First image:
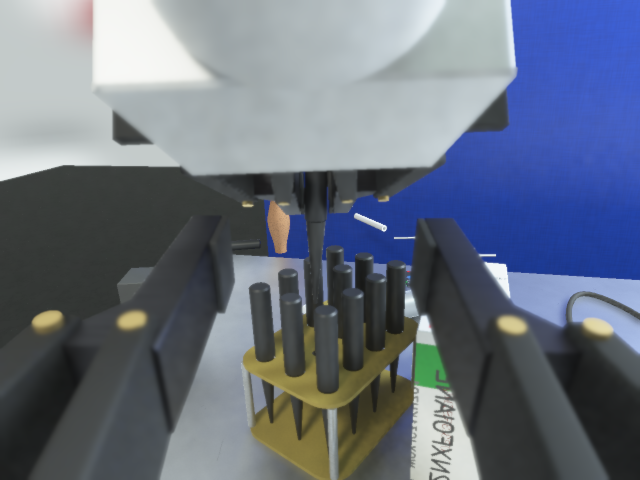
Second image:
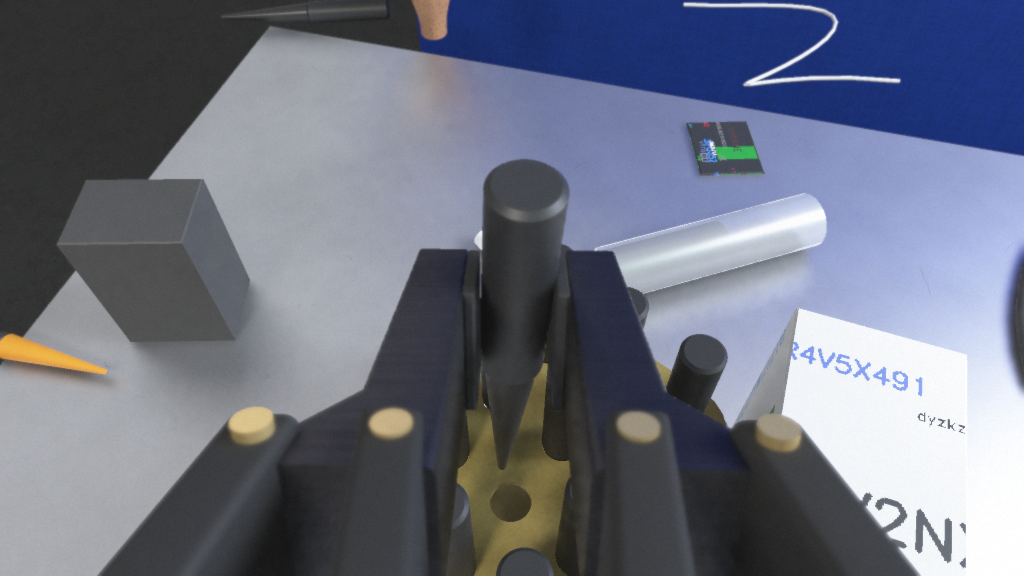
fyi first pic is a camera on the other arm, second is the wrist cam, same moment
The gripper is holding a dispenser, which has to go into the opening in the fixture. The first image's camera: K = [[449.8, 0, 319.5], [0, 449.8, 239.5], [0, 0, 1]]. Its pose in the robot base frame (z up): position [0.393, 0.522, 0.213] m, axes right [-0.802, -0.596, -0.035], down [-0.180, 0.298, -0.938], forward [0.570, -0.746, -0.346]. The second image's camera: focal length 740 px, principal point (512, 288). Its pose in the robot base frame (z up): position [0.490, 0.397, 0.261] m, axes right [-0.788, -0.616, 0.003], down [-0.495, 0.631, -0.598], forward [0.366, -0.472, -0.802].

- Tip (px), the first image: (315, 303)
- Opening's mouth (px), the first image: (321, 351)
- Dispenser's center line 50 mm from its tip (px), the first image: (315, 220)
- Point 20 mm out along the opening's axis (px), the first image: (319, 322)
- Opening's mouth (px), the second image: (510, 501)
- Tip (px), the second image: (502, 465)
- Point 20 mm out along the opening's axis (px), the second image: (510, 473)
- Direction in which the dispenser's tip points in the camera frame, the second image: [-0.05, 0.60, 0.80]
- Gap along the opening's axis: 35.9 mm
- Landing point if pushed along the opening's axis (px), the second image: (503, 516)
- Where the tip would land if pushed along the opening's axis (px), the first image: (317, 355)

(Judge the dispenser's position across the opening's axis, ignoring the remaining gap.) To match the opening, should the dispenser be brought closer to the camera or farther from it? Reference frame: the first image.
Farther

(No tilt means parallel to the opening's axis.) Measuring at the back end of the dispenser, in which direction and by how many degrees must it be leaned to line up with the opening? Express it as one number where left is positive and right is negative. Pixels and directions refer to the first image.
+2°

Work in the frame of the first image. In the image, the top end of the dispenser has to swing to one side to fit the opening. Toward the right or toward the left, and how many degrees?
Toward the left, 2°

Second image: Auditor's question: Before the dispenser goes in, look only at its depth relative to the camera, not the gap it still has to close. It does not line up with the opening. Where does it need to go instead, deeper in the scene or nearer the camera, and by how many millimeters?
Deeper in the scene, 4.4 mm
